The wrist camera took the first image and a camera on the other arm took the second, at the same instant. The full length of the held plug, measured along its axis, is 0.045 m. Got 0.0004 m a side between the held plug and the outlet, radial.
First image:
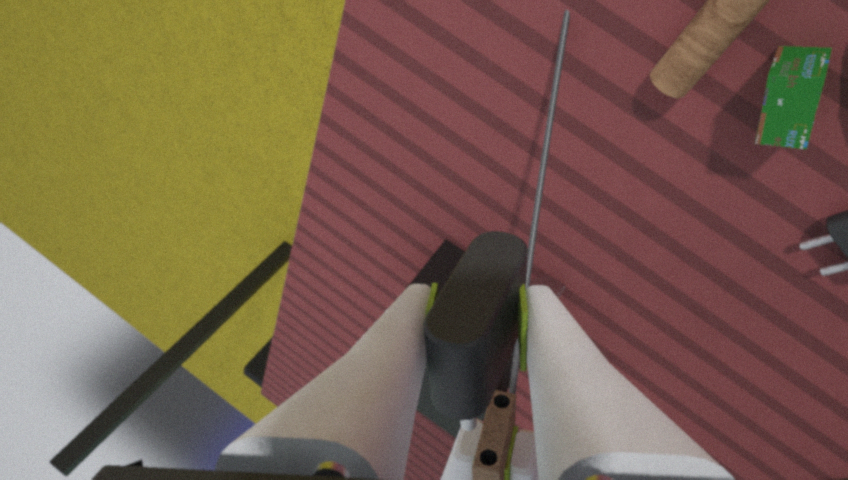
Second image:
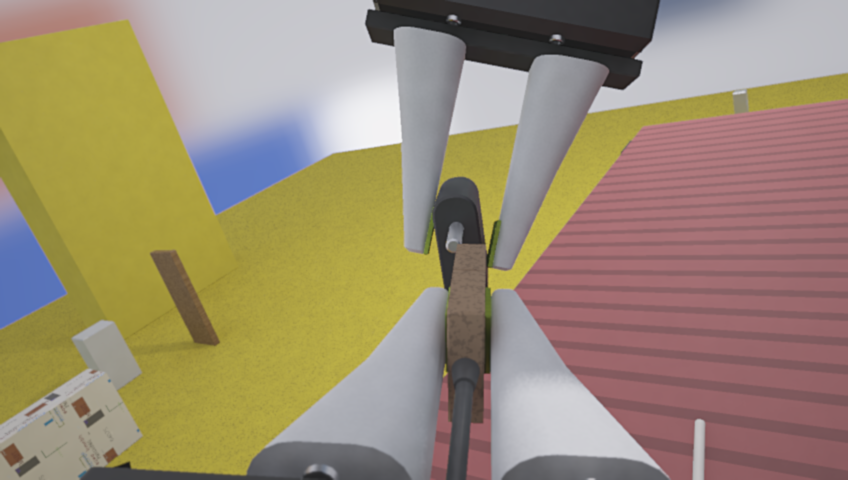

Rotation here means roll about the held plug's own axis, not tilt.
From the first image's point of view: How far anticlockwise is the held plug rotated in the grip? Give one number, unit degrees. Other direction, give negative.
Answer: -19
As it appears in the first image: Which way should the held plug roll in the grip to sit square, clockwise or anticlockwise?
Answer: anticlockwise
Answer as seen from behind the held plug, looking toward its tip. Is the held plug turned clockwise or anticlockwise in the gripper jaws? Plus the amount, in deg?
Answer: 19 degrees clockwise
